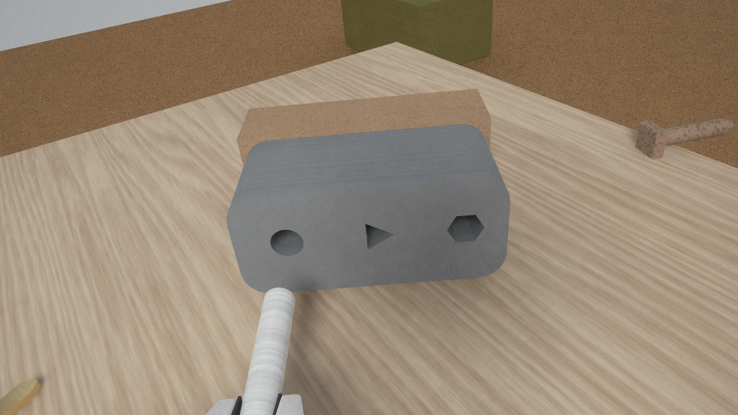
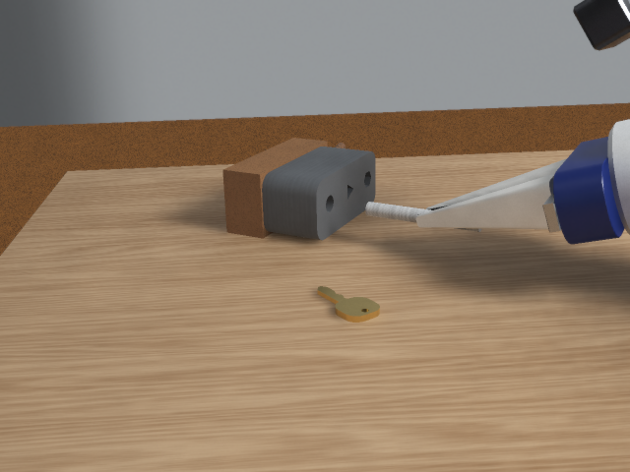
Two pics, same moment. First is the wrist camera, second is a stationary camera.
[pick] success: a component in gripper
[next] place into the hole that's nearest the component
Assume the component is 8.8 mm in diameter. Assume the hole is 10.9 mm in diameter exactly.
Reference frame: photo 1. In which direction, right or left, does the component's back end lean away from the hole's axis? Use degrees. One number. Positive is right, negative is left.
0
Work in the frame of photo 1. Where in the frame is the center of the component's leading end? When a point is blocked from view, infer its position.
(279, 299)
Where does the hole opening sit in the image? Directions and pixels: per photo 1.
(286, 243)
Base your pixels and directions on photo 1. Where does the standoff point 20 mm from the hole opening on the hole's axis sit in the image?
(279, 284)
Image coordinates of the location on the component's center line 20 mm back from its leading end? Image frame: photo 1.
(270, 353)
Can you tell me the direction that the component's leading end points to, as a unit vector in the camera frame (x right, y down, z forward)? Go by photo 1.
[-0.01, -0.56, 0.83]
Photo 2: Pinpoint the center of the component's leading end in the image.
(368, 208)
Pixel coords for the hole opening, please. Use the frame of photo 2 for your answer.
(329, 203)
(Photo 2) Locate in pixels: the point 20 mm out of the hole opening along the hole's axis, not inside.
(358, 207)
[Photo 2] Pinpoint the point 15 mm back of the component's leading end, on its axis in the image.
(390, 211)
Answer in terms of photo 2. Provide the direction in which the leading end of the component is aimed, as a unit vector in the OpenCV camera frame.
[-0.89, -0.14, 0.44]
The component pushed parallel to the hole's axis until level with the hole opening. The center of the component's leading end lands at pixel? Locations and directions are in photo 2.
(330, 203)
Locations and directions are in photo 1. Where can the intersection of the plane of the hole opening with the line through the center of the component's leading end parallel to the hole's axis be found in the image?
(289, 242)
